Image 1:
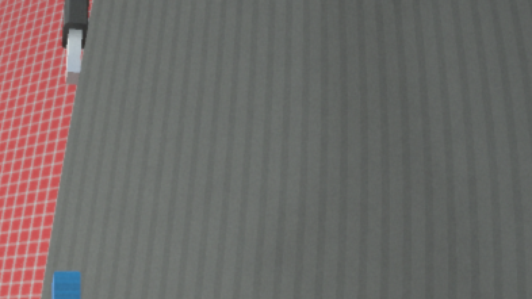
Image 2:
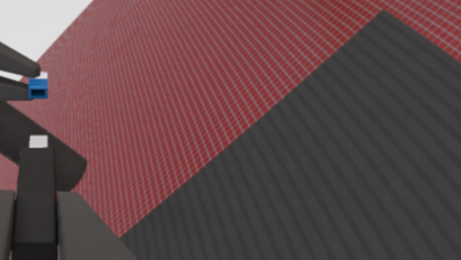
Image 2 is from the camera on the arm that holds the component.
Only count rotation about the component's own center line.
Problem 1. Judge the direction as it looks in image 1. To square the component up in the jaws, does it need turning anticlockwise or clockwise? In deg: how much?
Anticlockwise, 3°

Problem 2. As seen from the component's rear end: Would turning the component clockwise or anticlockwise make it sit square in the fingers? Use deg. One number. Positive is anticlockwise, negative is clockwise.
-3

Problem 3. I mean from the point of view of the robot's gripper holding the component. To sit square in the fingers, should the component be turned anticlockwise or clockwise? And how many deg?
Clockwise, 3°
